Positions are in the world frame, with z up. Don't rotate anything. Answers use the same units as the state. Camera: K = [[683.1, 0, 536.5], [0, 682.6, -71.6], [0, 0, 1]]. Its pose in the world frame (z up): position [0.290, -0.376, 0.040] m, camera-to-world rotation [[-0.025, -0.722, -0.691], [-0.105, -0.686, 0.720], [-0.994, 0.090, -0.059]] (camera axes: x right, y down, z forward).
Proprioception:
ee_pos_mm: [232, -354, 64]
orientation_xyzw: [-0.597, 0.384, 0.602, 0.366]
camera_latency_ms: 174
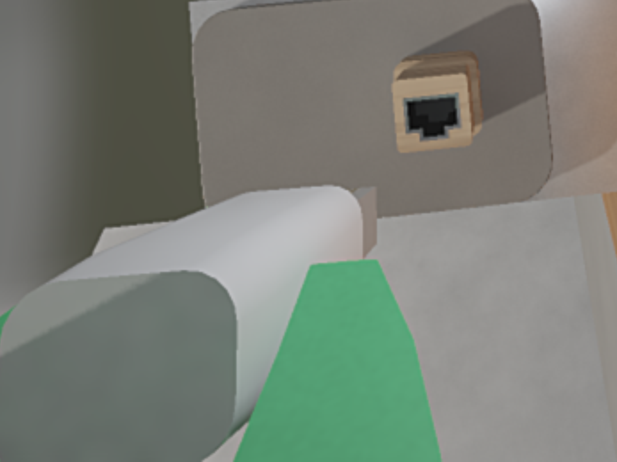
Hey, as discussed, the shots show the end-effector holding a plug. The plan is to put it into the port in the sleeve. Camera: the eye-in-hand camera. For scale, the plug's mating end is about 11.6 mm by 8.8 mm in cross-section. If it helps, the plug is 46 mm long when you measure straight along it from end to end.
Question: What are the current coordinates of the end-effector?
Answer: [232, -354, 64]

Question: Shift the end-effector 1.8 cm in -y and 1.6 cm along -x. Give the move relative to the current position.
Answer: [-16, -18, 0]

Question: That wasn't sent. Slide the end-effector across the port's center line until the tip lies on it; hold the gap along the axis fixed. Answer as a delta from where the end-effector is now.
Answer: [-6, -6, -4]

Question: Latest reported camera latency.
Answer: 174 ms
